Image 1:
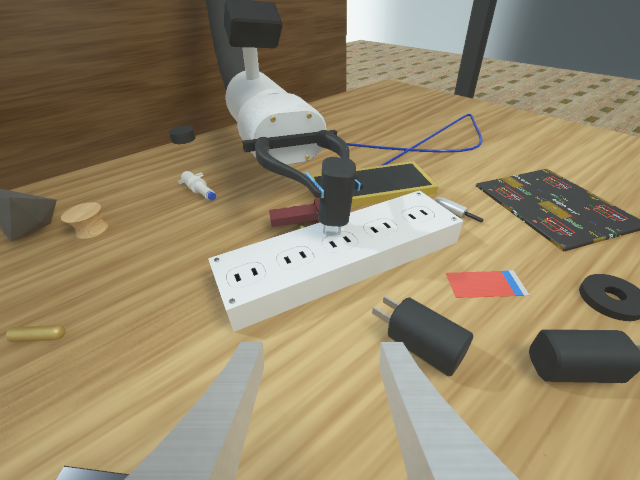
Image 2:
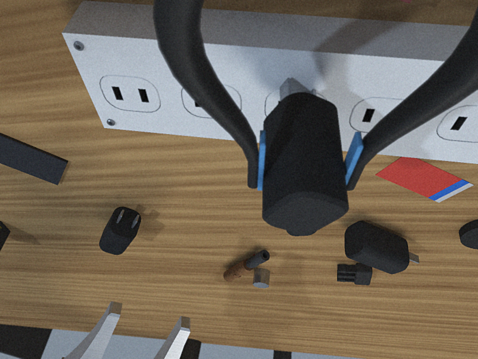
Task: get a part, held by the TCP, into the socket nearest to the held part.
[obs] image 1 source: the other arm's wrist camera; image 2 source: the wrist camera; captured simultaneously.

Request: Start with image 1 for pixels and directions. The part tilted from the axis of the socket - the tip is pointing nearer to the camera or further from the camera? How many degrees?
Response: Further, 1°

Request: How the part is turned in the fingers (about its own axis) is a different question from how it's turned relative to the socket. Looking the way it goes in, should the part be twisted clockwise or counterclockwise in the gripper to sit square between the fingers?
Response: It should be twisted counterclockwise in the gripper.

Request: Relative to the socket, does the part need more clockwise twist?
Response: No.

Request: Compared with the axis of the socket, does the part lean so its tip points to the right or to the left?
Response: Left

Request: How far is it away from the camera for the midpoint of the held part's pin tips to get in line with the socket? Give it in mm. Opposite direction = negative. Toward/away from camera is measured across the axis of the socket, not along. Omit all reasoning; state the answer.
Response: -11.6

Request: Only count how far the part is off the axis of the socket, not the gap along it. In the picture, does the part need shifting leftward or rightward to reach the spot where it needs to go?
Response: It needs shifting rightward.
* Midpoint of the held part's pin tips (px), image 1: [331, 232]
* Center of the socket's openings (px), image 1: [339, 241]
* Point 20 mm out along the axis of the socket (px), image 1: [339, 221]
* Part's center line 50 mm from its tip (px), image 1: [337, 178]
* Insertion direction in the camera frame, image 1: [0.04, 0.76, 0.65]
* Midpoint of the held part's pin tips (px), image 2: [297, 87]
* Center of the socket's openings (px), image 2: [295, 109]
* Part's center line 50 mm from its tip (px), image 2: [303, 190]
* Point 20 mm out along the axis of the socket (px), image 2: [293, 142]
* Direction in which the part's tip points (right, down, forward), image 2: [0.04, -0.86, 0.52]
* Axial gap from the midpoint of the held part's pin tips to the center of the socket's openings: 0.9 mm
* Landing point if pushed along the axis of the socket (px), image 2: [297, 86]
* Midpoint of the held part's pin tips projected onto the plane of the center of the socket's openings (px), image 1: [331, 232]

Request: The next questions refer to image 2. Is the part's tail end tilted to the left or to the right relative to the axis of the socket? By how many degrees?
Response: Right, 5°

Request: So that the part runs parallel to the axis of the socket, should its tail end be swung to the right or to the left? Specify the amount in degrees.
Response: Left, 5°
